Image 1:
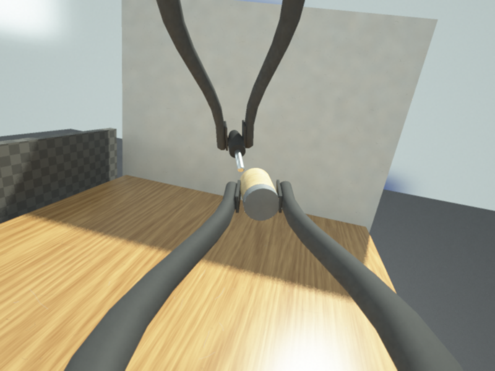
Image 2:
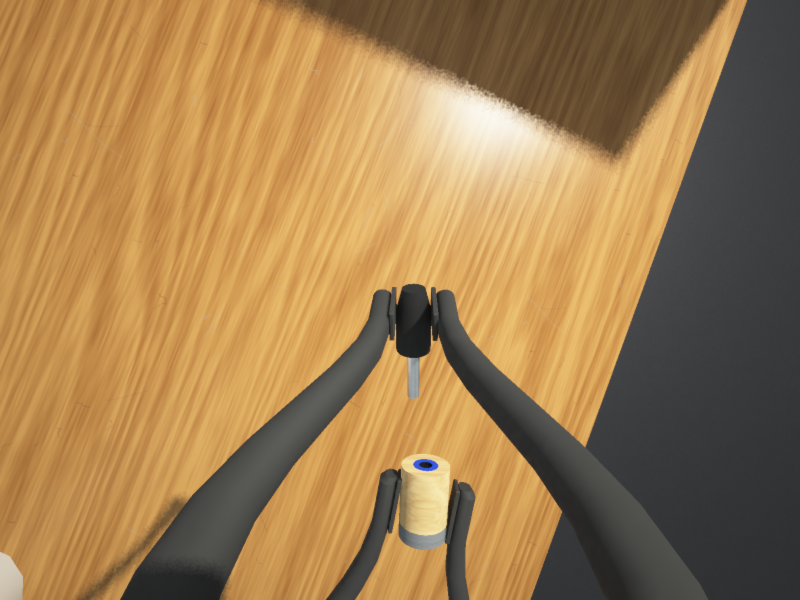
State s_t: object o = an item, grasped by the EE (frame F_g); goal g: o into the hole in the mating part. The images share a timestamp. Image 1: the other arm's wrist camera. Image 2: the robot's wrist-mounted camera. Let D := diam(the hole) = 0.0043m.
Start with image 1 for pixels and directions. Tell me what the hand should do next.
Tilt the item's rear end 19.3 degrees away from the viewer, pivoting on its tip. Shift the item 5 mm to the right. Then guide it straight in.
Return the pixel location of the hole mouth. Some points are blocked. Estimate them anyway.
(254, 182)
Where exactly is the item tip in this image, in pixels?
(241, 170)
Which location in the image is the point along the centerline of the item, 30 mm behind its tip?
(235, 140)
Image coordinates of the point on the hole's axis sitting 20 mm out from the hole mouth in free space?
(250, 168)
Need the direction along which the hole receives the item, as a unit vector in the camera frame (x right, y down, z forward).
[0.10, 0.41, -0.91]
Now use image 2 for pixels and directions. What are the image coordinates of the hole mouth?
(425, 465)
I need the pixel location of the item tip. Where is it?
(413, 396)
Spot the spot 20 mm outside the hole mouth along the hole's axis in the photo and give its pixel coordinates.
(428, 405)
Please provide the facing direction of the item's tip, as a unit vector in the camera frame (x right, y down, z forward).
[0.01, 0.91, 0.42]
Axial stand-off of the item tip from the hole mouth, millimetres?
22 mm
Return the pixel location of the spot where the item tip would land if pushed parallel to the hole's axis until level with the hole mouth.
(410, 462)
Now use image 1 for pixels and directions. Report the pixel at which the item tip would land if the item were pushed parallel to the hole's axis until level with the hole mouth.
(244, 185)
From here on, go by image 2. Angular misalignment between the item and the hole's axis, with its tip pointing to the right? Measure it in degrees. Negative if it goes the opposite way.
1.6
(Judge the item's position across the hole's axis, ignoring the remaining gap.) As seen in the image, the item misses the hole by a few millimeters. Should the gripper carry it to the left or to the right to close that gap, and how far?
To the right, 5 mm
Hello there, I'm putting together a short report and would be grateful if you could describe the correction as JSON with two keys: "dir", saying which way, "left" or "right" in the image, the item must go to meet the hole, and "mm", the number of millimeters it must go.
{"dir": "right", "mm": 5}
